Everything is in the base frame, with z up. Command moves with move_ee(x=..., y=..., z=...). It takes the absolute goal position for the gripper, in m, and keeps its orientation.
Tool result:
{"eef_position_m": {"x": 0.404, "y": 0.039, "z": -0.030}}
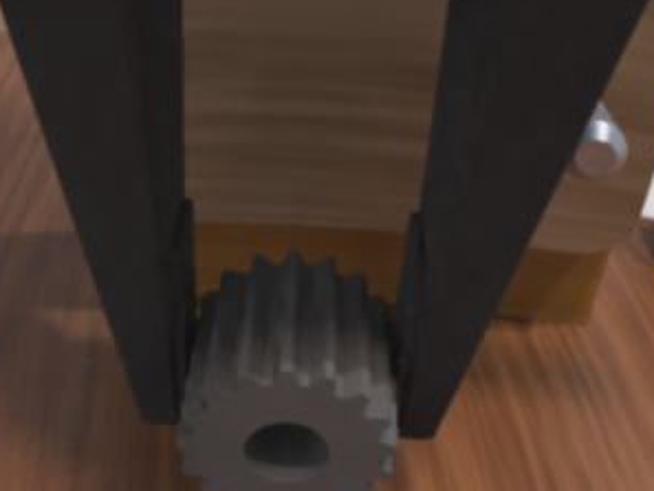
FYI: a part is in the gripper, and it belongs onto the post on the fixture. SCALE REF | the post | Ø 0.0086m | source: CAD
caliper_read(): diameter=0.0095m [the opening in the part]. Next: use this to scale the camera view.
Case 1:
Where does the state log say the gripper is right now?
{"x": 0.404, "y": 0.039, "z": -0.030}
